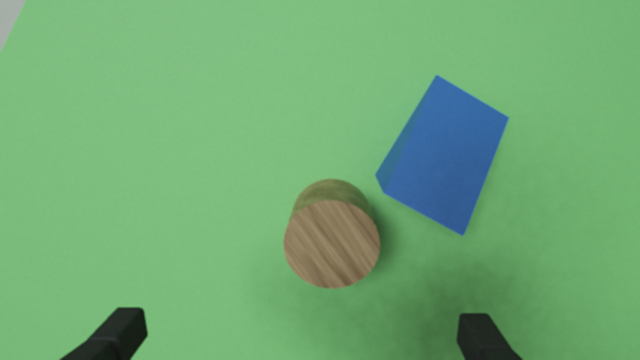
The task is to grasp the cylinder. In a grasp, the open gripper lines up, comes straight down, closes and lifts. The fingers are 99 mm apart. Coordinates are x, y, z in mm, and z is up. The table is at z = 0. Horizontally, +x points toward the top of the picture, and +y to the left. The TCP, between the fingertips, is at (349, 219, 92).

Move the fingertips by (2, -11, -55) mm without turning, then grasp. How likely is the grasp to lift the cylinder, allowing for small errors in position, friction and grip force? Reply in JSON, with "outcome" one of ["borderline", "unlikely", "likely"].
{"outcome": "borderline"}

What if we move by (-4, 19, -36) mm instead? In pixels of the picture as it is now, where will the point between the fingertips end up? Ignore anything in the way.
(263, 274)

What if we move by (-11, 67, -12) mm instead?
(119, 324)
